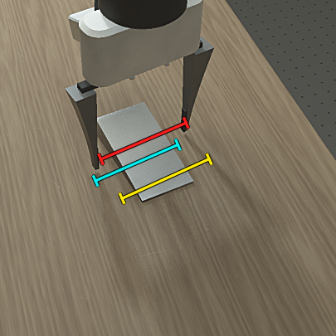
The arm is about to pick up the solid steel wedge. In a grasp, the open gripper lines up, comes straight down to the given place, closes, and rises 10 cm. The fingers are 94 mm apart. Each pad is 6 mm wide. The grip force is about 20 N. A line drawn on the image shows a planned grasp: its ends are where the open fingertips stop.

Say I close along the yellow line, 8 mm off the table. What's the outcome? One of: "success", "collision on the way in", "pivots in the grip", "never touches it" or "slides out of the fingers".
never touches it
